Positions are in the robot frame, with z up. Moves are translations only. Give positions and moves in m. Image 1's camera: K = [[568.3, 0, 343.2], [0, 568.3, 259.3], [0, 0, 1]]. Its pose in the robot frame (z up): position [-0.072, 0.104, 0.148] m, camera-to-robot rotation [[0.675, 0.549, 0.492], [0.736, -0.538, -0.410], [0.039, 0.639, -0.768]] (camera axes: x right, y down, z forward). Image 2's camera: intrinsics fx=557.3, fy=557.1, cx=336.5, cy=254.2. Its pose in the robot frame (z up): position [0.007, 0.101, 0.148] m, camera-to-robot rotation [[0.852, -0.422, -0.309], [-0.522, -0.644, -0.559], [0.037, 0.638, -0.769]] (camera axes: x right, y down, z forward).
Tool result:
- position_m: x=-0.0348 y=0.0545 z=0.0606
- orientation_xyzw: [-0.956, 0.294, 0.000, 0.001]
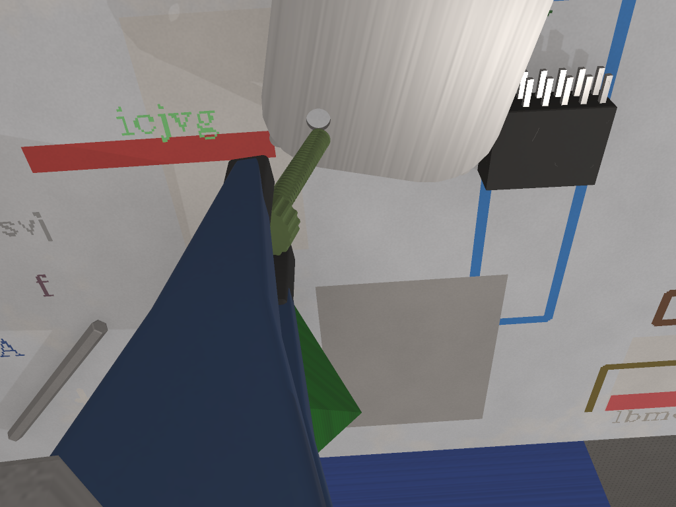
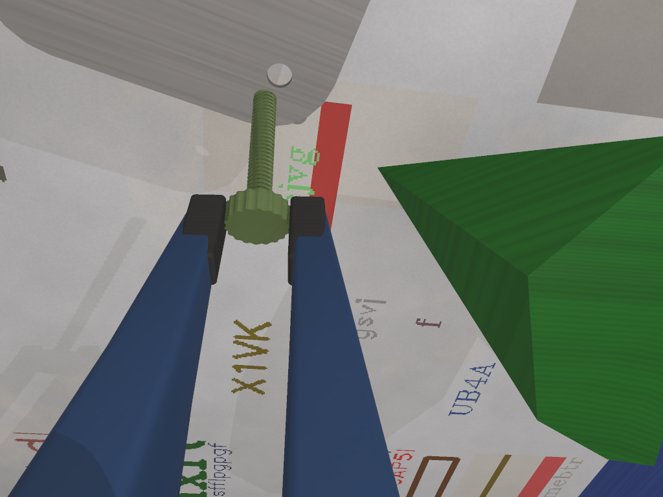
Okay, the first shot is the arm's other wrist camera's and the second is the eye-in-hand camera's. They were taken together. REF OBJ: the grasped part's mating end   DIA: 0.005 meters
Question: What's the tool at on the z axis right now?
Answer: 0.0606
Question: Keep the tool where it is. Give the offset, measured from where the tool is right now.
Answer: x=0.0000 y=0.0000 z=0.0000
